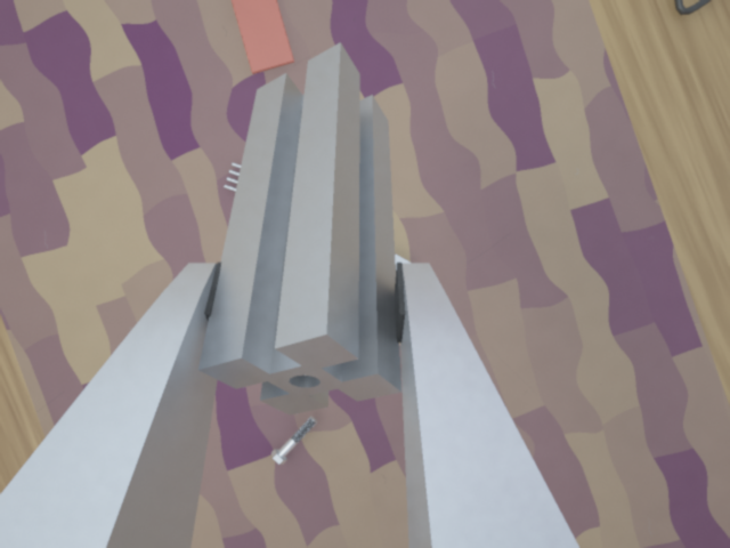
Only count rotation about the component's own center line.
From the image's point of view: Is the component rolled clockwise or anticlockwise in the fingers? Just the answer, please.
anticlockwise

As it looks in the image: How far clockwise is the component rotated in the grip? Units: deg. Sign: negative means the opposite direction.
-29
